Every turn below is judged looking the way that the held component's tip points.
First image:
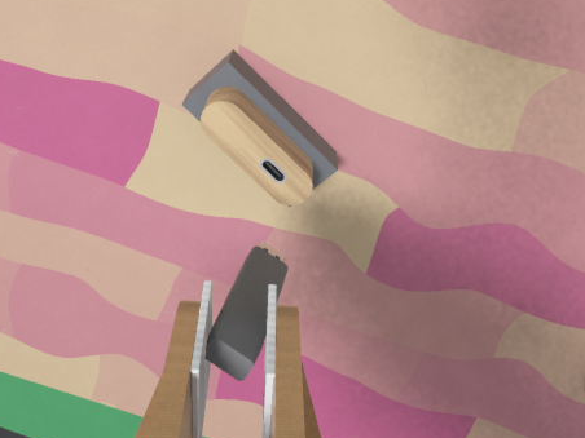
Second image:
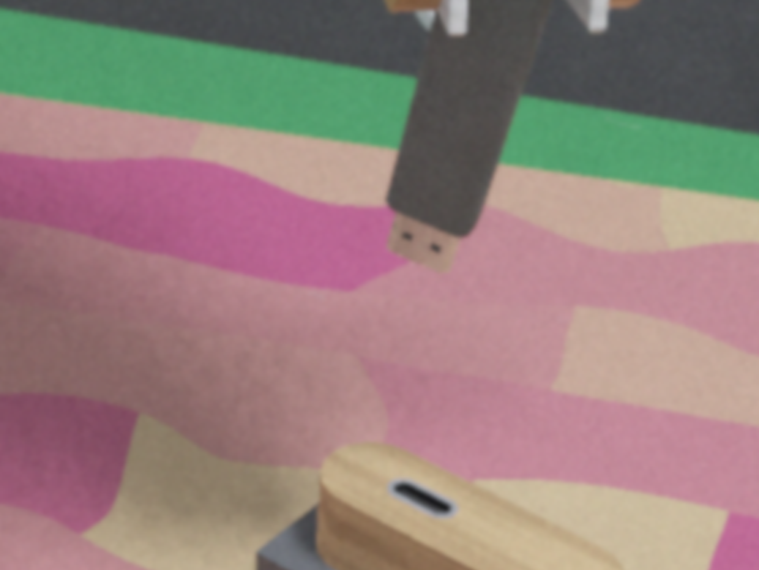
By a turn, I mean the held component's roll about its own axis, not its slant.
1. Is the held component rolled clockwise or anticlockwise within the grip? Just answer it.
clockwise
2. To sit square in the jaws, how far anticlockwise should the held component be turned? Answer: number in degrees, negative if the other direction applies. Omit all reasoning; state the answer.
28
